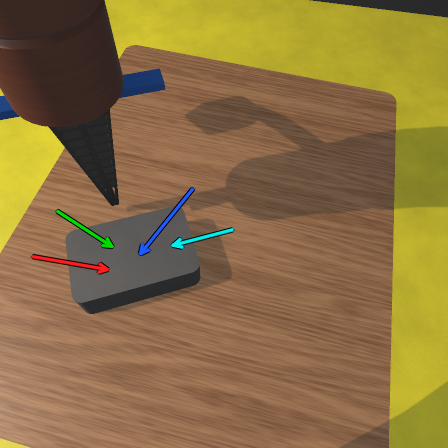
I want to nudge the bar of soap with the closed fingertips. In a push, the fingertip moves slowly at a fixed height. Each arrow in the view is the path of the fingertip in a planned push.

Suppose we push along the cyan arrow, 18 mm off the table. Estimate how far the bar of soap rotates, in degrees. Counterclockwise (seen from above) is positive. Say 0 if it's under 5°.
0

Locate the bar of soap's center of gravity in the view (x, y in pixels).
[134, 258]
